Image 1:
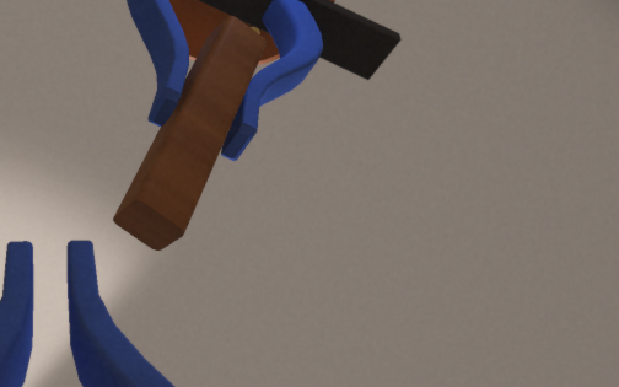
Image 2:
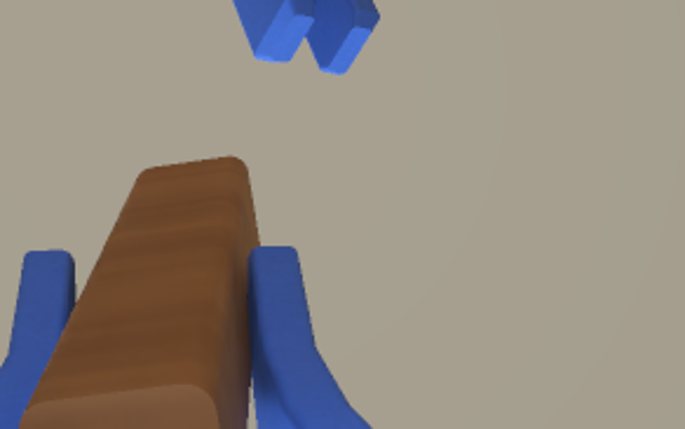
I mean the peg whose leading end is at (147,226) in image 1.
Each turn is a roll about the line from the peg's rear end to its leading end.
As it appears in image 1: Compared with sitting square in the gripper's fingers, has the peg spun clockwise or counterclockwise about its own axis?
clockwise

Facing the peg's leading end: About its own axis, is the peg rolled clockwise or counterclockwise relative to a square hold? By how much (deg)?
9° clockwise

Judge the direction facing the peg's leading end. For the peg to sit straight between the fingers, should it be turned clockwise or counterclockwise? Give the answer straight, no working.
counterclockwise

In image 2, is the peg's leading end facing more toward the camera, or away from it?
away
